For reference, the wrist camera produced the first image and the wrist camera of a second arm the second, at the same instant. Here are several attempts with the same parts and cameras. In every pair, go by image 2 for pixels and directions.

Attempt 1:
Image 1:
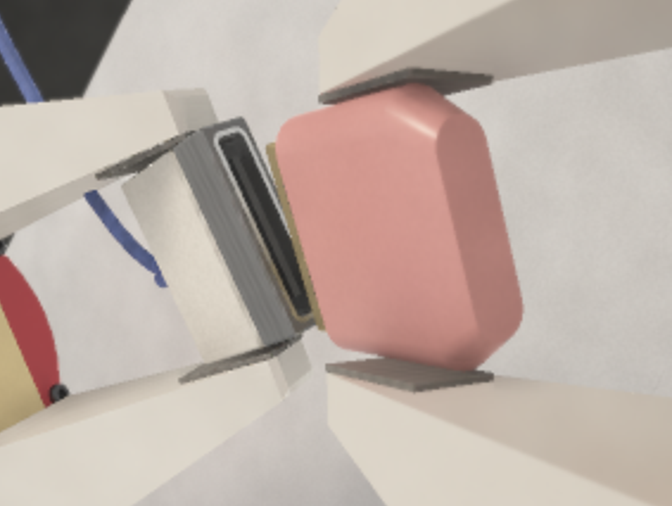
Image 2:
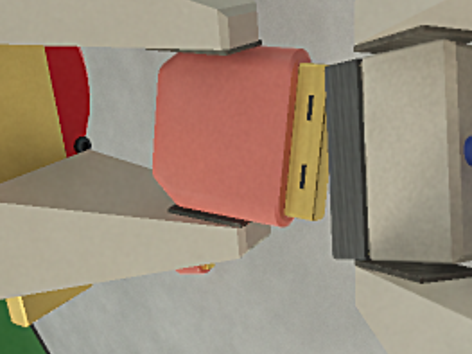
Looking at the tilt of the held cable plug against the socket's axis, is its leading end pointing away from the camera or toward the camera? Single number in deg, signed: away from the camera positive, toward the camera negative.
15

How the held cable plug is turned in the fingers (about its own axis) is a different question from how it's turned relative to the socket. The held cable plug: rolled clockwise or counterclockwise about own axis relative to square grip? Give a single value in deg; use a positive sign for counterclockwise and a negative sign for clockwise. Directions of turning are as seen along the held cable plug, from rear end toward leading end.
17

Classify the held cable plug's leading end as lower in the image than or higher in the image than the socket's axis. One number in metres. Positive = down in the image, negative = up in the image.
-0.0035
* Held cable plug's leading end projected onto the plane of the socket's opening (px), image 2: (346, 142)
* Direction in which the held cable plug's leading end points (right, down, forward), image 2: [0.89, 0.17, -0.43]

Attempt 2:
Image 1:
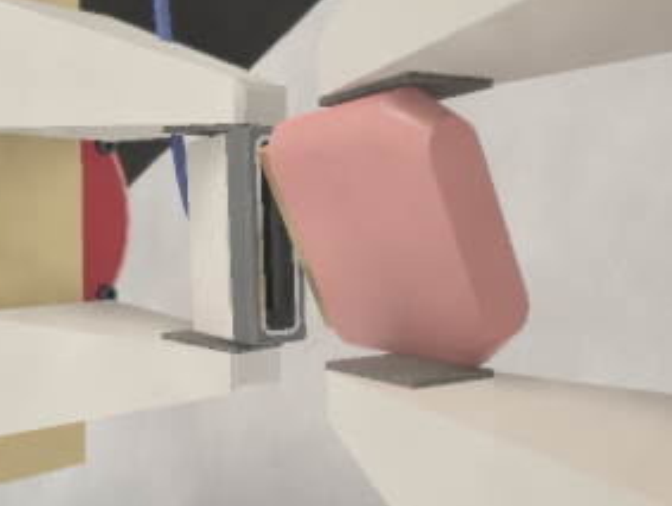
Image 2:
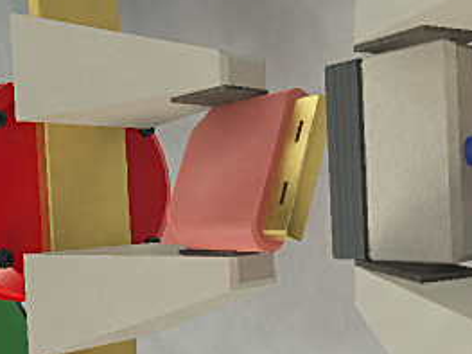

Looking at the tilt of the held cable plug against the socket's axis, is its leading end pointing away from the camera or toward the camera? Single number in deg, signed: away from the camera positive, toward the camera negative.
0

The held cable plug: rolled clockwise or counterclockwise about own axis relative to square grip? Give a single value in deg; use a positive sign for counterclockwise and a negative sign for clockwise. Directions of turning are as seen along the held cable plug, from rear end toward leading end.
23

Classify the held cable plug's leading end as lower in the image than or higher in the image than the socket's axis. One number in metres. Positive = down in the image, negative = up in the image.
-0.0002
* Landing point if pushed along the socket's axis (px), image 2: (344, 162)
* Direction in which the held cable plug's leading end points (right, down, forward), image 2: [0.73, -0.01, -0.68]

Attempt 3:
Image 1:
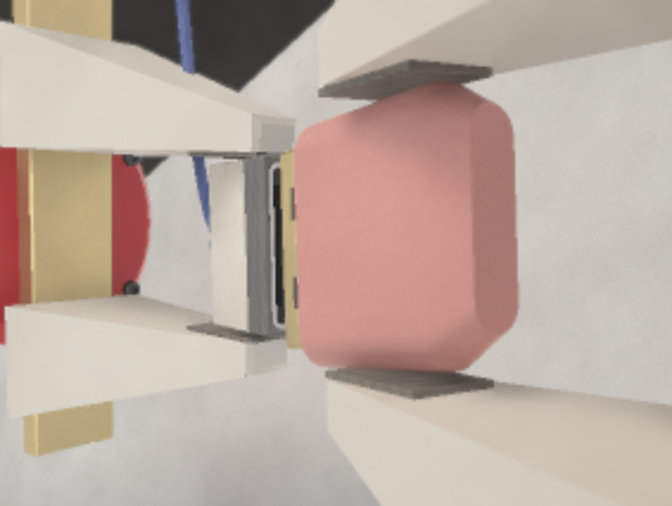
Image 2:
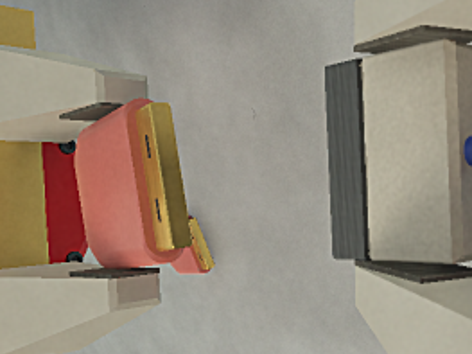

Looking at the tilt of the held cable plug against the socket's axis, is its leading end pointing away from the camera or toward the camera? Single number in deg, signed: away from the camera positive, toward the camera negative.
-5

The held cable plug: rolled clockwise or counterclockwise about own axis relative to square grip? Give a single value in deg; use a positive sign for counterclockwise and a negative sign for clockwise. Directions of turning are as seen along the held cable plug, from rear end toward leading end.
-4

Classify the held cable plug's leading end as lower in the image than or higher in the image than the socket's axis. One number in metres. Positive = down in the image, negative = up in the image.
-0.0010
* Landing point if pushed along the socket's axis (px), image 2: (281, 163)
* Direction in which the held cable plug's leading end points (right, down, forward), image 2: [0.66, -0.12, -0.75]

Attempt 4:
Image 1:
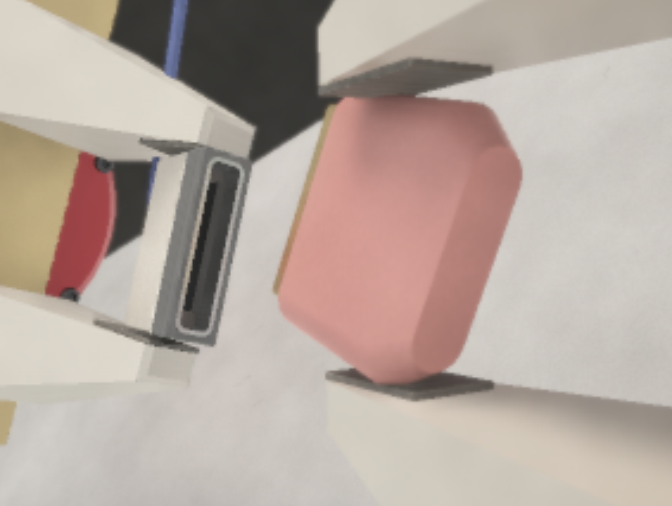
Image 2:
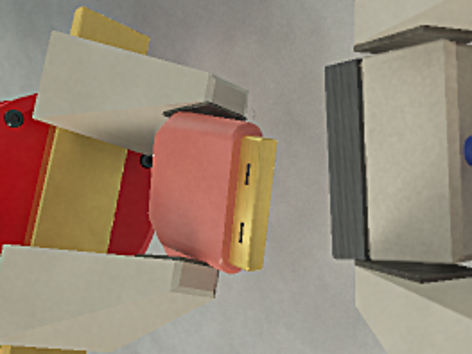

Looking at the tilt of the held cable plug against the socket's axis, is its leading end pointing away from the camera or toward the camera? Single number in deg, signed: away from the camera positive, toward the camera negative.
-1

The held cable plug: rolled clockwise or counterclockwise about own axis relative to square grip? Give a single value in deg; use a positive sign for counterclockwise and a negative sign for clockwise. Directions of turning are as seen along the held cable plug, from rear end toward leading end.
-15

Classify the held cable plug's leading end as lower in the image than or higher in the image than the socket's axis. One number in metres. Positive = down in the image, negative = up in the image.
0.0068
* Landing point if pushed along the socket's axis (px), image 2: (359, 202)
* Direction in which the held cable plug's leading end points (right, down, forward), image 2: [0.72, 0.21, -0.67]

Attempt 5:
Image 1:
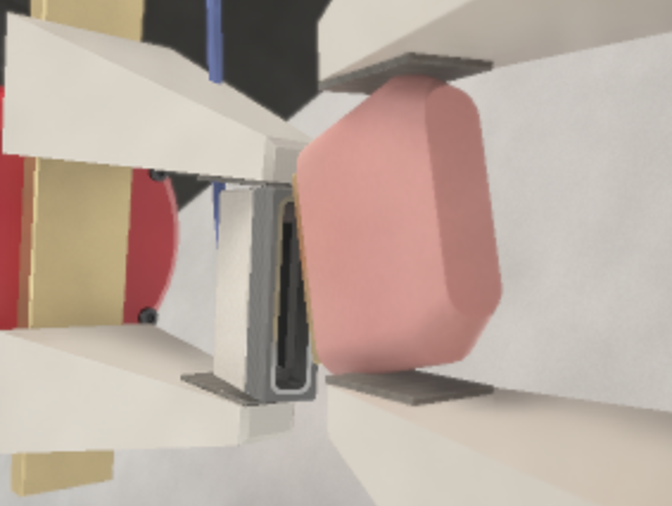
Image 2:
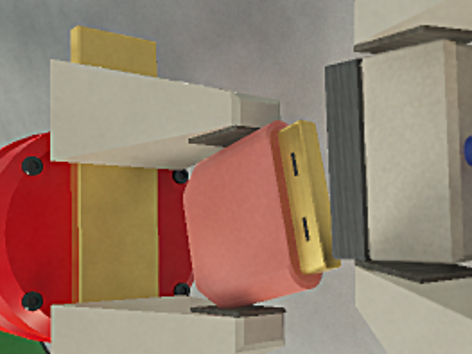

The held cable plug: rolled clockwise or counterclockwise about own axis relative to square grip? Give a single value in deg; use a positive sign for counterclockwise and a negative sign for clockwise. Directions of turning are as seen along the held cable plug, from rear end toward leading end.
0

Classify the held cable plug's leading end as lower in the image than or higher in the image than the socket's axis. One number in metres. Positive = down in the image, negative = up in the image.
0.0047
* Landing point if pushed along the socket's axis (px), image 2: (346, 190)
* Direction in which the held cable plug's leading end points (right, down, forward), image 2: [0.71, -0.26, -0.66]
